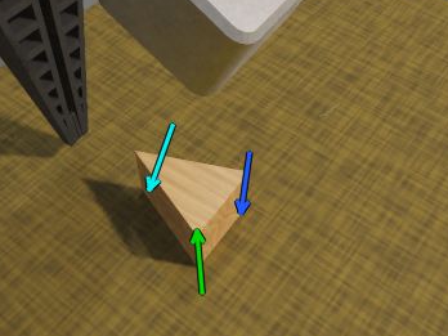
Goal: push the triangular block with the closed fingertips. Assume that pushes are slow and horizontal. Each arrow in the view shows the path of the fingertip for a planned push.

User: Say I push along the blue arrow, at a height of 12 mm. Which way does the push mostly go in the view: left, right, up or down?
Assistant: down

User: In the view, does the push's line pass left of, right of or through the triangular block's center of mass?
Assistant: Right of it

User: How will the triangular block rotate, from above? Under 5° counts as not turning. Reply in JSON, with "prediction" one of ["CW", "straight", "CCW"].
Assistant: {"prediction": "CW"}
